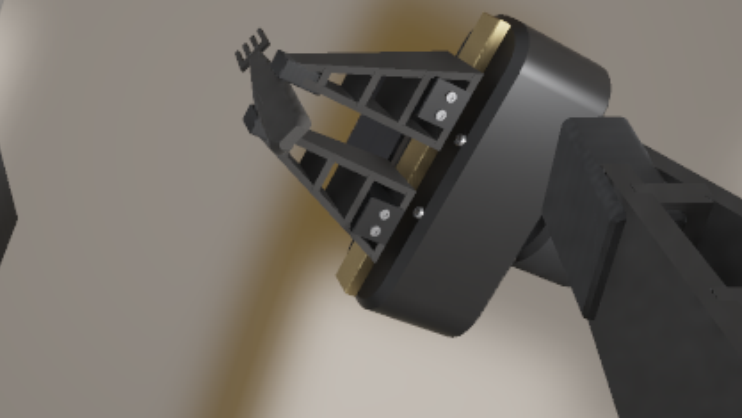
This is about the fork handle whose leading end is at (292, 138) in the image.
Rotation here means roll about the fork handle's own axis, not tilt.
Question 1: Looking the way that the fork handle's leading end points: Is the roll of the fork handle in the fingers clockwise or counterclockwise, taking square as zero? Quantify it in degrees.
counterclockwise, 18 deg
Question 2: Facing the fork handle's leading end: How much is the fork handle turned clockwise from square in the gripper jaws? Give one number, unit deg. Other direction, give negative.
18
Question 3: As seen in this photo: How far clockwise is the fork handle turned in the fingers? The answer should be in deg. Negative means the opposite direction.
18
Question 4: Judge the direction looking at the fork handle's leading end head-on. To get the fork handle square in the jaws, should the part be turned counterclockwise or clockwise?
counterclockwise
